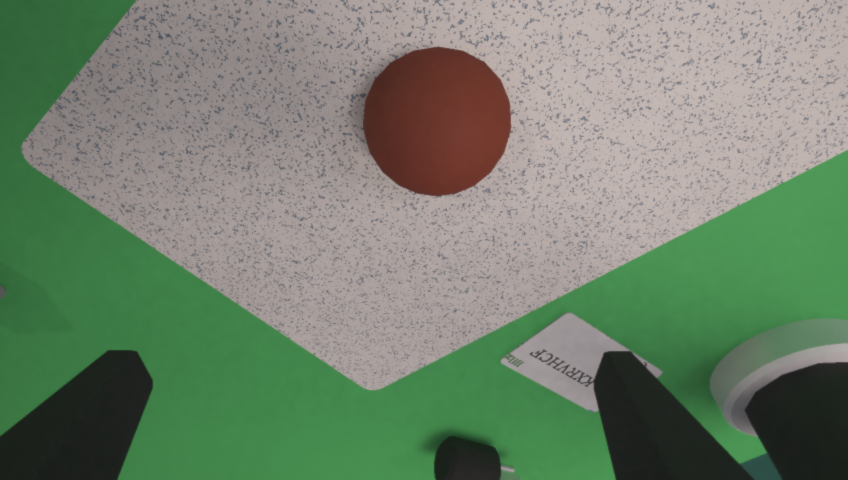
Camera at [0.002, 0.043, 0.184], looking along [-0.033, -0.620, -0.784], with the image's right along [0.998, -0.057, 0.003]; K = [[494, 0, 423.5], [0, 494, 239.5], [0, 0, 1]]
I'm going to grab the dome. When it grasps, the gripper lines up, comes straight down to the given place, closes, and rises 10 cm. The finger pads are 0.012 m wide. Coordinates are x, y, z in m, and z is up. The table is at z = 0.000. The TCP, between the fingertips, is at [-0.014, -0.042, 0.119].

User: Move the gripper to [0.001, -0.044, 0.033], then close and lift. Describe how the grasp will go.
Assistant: The fingers miss it, and close on air.

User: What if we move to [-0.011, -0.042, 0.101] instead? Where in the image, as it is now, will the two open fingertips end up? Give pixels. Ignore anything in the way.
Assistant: [190, 302] and [588, 303]

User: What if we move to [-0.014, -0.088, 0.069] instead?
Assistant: [263, 331] and [536, 331]

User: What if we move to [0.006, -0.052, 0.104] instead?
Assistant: [269, 340] and [657, 341]

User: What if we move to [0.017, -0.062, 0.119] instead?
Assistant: [308, 415] and [716, 415]

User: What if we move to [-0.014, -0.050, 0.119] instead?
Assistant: [161, 390] and [592, 391]

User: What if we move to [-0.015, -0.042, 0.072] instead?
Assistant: [212, 230] and [546, 232]
